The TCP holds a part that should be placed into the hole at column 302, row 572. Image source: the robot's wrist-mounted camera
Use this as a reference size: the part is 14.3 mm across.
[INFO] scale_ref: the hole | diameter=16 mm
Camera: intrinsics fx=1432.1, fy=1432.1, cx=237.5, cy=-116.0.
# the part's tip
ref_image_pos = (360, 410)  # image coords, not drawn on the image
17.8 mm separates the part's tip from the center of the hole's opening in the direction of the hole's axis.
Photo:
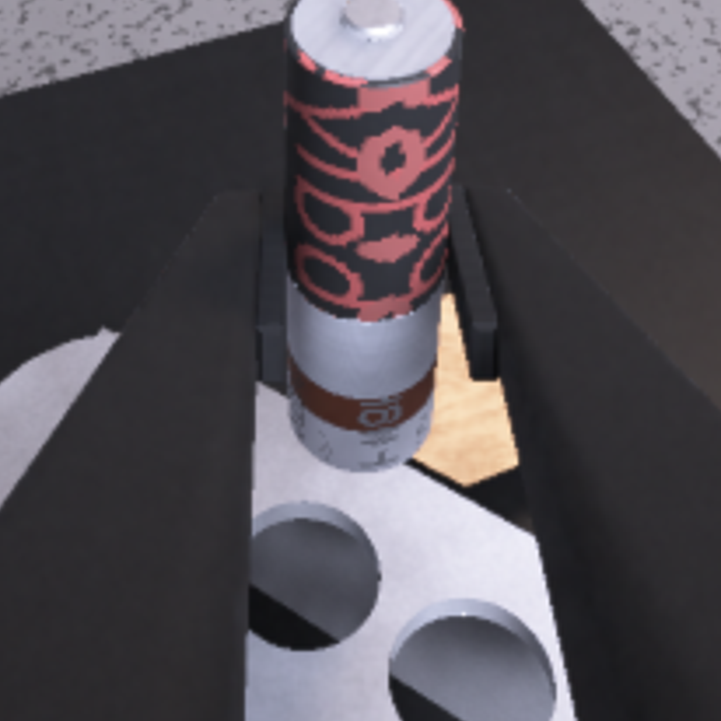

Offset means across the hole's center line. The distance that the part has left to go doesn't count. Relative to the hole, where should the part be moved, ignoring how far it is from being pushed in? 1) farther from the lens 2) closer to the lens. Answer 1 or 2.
2
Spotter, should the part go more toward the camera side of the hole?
Yes
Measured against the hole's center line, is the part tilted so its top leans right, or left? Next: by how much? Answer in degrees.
right, 1 degree
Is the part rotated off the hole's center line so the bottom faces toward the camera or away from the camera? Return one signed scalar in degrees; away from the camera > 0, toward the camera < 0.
0
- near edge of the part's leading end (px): (362, 475)
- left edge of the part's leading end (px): (288, 409)
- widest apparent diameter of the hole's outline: 155 px
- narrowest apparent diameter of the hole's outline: 149 px
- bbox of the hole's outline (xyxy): [225, 501, 380, 651]
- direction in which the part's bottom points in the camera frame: [0.03, 0.82, 0.57]
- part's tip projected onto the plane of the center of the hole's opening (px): (359, 513)
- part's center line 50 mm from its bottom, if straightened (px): (361, 23)
